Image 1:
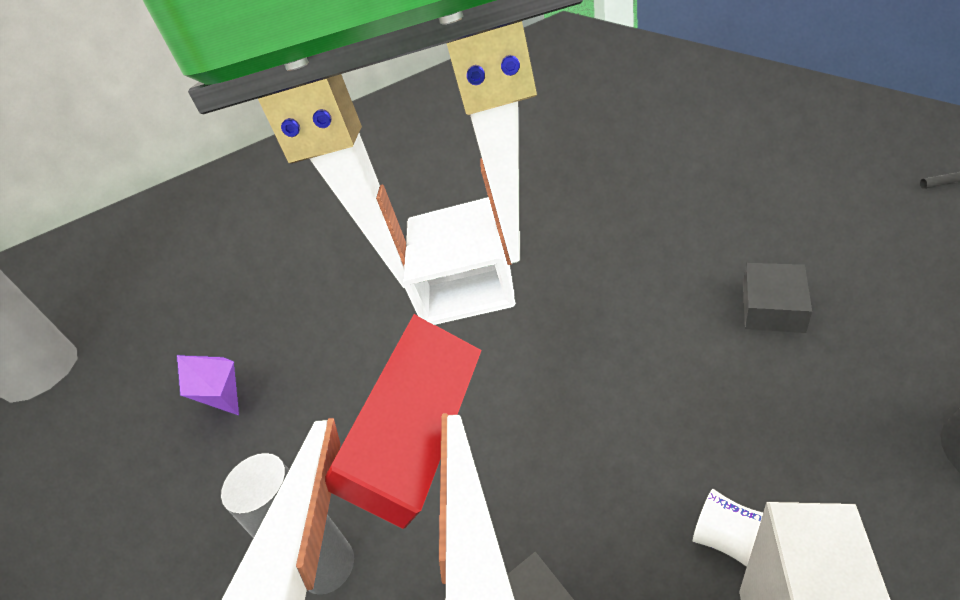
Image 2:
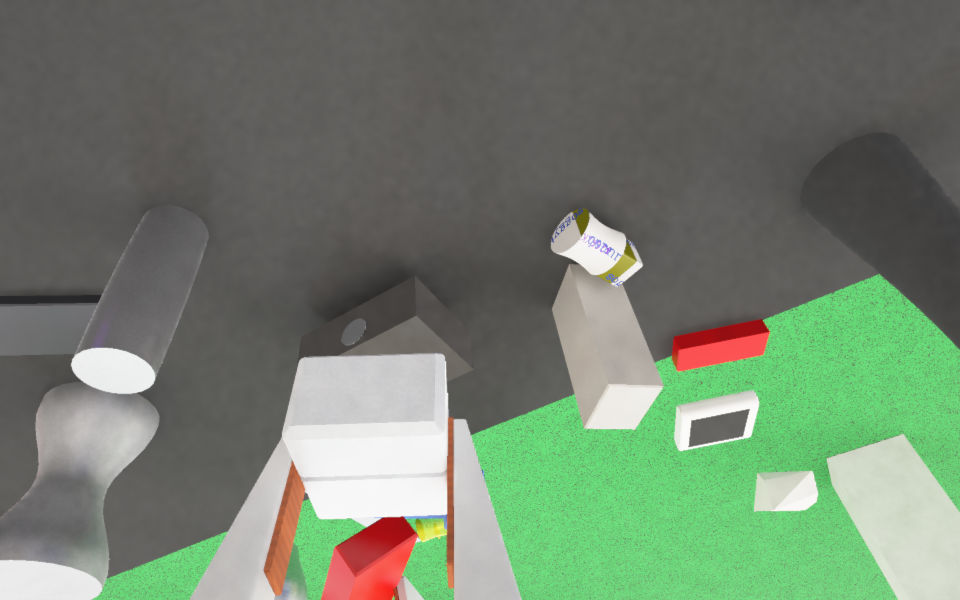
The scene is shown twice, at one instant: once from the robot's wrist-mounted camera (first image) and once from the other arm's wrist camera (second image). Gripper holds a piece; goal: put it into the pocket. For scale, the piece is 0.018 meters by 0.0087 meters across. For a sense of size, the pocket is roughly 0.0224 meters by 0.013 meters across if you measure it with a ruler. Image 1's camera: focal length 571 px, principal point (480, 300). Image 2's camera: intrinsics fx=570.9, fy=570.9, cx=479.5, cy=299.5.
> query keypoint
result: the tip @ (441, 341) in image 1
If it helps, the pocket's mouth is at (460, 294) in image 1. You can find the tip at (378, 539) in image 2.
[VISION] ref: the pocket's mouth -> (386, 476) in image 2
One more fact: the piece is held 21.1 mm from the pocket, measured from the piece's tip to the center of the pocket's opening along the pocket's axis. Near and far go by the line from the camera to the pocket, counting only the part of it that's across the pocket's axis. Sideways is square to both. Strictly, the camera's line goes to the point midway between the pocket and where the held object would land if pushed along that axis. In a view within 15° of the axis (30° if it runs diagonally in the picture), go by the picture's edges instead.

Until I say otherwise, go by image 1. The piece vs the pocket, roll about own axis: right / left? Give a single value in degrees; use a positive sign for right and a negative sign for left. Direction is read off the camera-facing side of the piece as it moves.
40
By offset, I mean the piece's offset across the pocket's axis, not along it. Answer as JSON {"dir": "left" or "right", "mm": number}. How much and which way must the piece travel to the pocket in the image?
{"dir": "right", "mm": 5.1}
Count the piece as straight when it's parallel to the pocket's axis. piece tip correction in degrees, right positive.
-18
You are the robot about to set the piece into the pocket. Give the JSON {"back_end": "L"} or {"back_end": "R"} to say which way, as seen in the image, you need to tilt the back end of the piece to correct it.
{"back_end": "R"}
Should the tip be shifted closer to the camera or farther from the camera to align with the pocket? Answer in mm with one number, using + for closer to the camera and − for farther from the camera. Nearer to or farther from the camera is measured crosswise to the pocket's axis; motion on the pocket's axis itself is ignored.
-3.5
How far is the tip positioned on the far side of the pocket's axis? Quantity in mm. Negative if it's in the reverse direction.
-3.5
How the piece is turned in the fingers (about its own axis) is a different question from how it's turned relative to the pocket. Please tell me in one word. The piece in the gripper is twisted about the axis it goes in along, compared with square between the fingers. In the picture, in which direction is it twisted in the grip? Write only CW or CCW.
CW
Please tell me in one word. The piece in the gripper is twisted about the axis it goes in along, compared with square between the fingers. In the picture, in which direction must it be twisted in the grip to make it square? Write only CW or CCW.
CCW
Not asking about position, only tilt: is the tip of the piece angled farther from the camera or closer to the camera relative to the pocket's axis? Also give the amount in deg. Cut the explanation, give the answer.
3° farther
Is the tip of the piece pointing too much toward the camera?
No
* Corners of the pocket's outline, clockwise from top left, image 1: (413, 285), (494, 266), (505, 301), (428, 319)
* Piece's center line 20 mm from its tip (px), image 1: (413, 403)
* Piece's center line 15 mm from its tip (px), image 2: (367, 571)
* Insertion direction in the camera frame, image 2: [0.00, -0.71, -0.70]
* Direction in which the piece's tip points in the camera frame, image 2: [0.28, -0.77, -0.57]
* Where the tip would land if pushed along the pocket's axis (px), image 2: (365, 497)
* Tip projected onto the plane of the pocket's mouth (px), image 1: (441, 284)
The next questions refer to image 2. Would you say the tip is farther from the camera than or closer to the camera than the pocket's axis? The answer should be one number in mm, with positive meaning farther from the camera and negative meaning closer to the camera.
-3.2
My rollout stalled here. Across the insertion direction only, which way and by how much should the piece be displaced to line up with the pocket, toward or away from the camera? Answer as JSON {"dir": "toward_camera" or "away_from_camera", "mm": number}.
{"dir": "away_from_camera", "mm": 3.2}
